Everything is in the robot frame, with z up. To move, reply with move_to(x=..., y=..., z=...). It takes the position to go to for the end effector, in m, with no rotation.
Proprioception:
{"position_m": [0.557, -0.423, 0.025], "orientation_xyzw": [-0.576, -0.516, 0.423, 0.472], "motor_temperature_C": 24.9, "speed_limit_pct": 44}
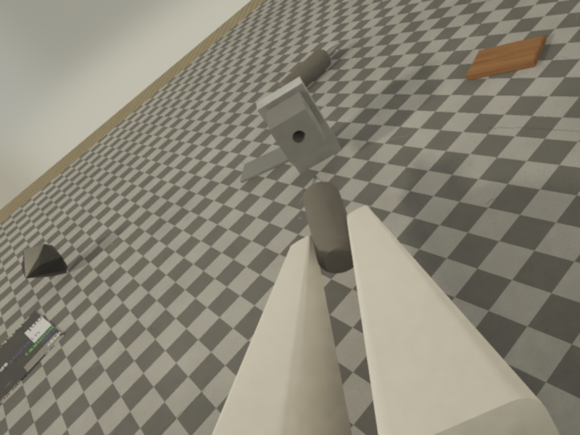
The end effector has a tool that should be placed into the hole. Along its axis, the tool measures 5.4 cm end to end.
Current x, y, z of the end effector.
[0.557, -0.423, 0.025]
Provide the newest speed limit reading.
44%
